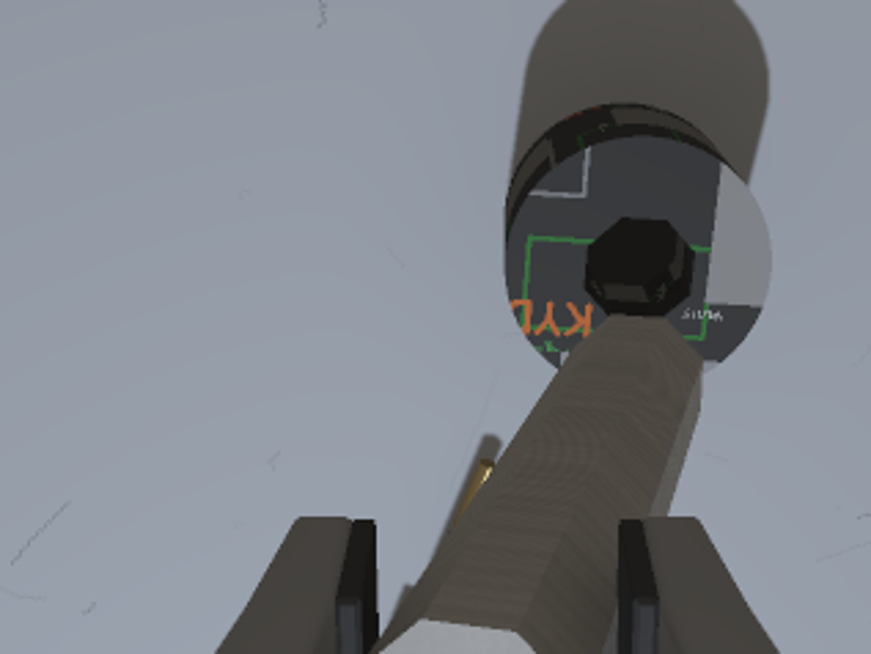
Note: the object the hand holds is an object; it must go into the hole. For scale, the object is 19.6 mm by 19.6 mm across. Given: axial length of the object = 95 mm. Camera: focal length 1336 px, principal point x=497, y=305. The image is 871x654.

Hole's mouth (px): x=639, y=270
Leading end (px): x=636, y=378
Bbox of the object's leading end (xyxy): [572, 315, 702, 441]
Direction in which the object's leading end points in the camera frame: [0.25, -0.26, 0.93]
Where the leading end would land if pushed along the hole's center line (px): x=609, y=277
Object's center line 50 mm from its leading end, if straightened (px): x=679, y=536
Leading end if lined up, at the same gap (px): x=674, y=370

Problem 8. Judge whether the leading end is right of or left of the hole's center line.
Left

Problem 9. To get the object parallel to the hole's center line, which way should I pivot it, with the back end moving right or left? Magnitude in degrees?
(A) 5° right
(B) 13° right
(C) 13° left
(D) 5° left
B

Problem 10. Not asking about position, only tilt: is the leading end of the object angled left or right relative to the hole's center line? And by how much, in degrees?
Right, 13°

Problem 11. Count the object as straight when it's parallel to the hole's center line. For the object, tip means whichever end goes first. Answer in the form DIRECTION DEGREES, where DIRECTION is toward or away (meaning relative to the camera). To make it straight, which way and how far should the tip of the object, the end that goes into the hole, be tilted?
toward 7

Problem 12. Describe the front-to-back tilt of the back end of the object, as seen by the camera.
Leaning toward the camera
